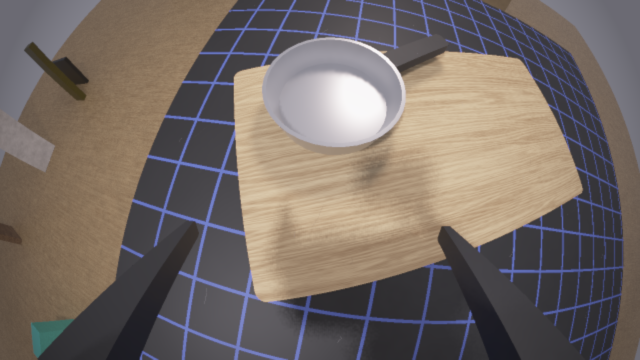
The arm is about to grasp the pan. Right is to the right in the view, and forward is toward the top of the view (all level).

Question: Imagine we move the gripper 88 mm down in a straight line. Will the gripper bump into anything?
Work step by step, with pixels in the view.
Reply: Path of the gripper's tip: [318, 234] to [317, 245]
Height above the table: 101 mm to 13 mm
Nothing is in the way.
Answer: No.
